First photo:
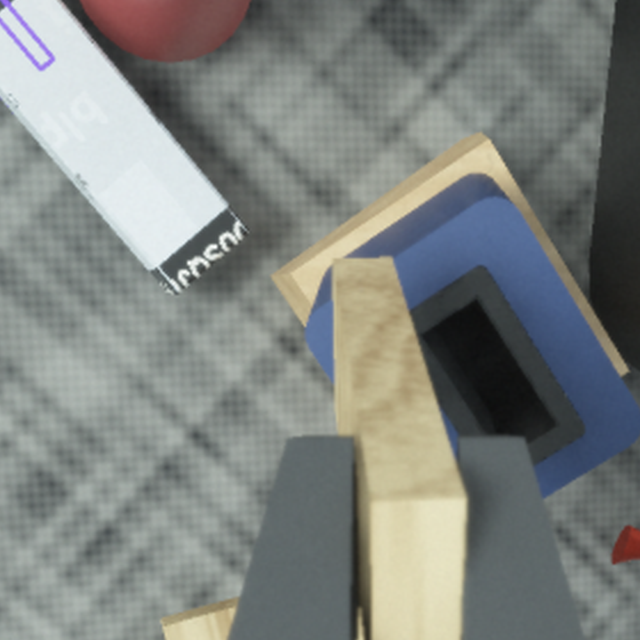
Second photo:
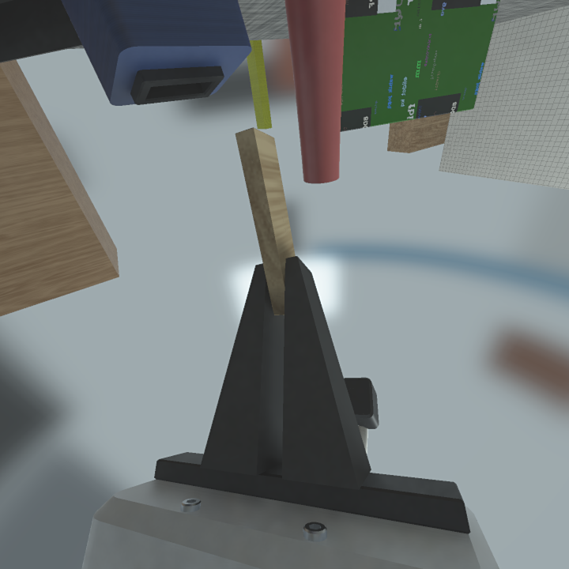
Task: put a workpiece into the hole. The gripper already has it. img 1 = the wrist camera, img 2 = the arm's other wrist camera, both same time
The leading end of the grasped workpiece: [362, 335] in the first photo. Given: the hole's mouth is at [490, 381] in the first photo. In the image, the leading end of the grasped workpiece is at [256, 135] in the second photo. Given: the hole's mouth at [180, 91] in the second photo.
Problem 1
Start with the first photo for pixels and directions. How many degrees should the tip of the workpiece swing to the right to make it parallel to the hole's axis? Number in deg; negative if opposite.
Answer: +5
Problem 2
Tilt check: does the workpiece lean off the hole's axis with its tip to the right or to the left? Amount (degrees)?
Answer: Left, 5°
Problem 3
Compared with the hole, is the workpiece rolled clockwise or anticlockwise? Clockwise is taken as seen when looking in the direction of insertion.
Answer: Clockwise
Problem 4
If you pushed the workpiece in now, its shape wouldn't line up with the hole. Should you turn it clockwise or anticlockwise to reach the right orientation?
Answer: Turn it anticlockwise.
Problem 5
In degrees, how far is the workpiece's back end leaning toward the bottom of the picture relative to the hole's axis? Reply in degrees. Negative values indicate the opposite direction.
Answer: +7
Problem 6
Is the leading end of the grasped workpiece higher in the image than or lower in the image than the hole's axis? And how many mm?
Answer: Higher, 9.5 mm
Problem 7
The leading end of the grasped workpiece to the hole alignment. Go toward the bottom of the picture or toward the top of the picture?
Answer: Down
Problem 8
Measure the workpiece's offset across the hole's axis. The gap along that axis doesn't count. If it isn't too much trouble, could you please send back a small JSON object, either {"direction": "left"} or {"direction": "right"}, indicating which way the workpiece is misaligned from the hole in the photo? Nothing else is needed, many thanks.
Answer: {"direction": "left"}
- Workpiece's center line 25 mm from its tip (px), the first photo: [378, 416]
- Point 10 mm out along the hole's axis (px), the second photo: [194, 126]
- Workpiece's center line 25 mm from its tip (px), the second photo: [270, 209]
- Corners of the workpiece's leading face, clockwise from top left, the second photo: [234, 133], [253, 127], [274, 137], [258, 142]
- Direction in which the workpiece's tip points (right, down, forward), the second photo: [-0.18, -0.94, -0.27]
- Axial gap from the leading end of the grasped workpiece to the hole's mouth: 18.0 mm
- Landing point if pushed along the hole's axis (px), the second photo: [236, 74]
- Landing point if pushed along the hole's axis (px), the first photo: [366, 308]
